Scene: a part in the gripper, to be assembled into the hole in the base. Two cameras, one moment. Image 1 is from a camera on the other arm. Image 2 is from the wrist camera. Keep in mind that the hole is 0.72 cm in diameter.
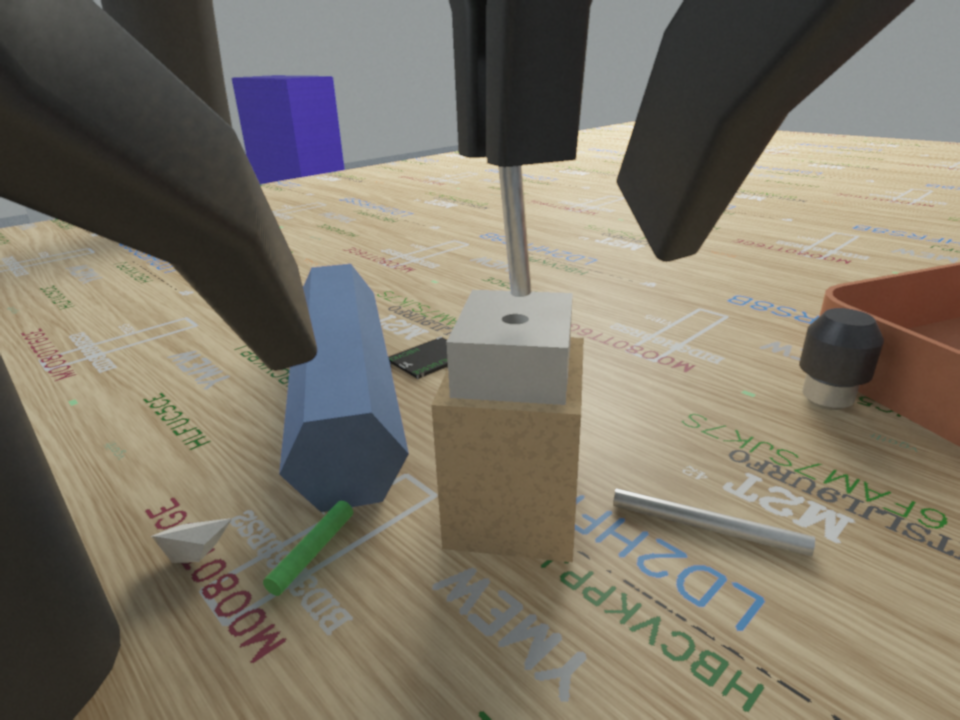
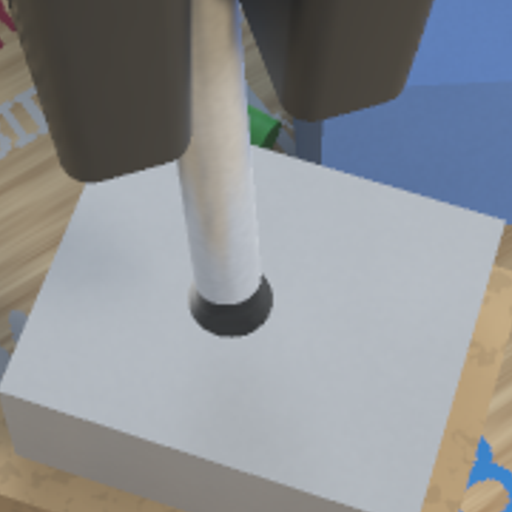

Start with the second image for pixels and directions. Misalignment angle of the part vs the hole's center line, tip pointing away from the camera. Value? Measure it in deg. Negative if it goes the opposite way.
-6

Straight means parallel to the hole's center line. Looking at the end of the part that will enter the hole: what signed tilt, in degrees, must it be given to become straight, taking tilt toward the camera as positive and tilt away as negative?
-6°

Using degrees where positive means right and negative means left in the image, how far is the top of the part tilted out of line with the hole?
-5°

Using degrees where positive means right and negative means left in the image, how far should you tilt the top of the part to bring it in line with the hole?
5°

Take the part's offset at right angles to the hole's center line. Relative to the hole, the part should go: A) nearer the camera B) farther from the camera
B

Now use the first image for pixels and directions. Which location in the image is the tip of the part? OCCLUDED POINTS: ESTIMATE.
(521, 292)

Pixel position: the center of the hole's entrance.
(515, 319)

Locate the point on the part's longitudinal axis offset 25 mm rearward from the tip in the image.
(512, 194)

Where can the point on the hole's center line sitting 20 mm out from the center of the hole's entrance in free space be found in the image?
(515, 243)

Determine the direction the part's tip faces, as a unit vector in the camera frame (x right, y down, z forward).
[0.12, 0.83, 0.54]

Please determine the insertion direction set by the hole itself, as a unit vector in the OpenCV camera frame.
[0.03, 0.89, 0.46]

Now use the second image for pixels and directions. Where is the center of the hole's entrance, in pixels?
(230, 298)

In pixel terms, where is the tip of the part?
(227, 276)

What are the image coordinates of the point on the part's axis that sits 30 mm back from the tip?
(198, 26)

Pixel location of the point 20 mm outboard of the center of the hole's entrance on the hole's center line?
(236, 181)

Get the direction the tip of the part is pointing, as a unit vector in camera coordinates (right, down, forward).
[0.07, 0.53, 0.85]

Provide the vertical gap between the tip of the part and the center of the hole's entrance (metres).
0.007 m

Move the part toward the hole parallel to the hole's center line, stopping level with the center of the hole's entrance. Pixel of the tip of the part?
(225, 314)

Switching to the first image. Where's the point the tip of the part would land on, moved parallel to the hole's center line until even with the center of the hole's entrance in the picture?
(521, 319)
